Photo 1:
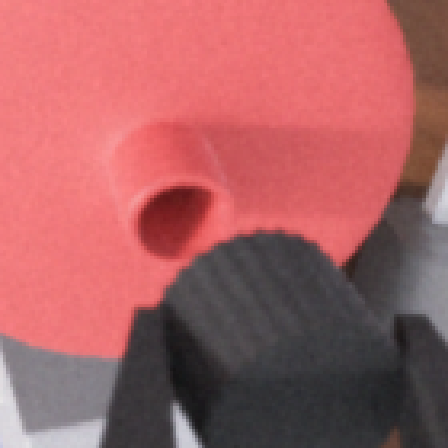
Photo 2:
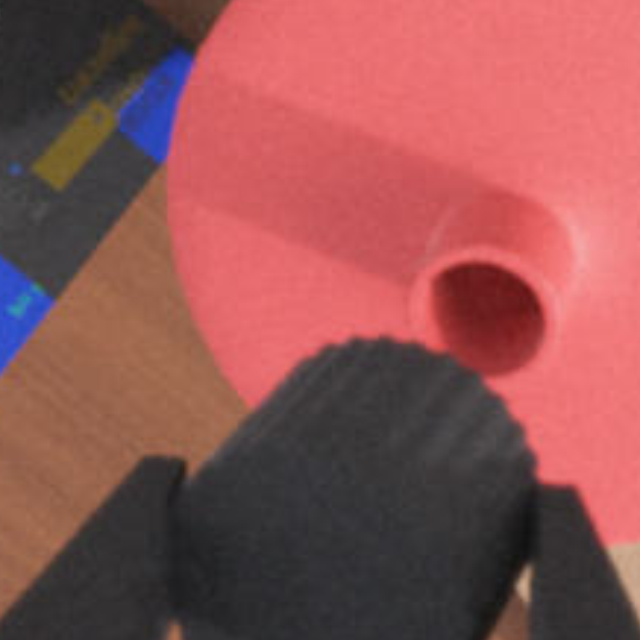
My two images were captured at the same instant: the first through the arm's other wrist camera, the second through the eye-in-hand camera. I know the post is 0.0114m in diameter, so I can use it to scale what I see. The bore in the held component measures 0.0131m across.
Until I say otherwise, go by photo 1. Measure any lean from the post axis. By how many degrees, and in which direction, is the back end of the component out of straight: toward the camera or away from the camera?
4°, away from the camera

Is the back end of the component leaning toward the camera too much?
No

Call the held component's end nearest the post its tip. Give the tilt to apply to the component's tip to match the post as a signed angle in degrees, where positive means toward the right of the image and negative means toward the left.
+8°

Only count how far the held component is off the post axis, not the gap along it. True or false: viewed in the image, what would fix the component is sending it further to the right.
False

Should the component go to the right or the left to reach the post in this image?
The left

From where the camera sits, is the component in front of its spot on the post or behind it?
in front

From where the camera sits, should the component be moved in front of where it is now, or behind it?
behind
